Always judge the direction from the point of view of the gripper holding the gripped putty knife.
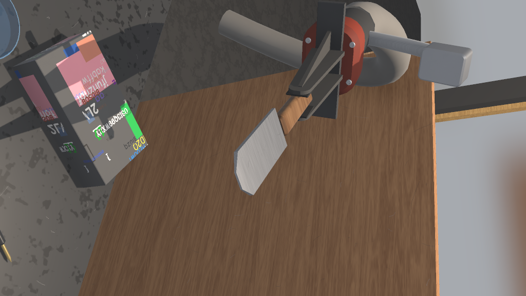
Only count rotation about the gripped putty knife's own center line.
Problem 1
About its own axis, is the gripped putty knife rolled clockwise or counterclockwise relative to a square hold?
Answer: clockwise
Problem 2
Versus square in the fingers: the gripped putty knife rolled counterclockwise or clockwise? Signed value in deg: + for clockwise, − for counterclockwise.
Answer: 19.2
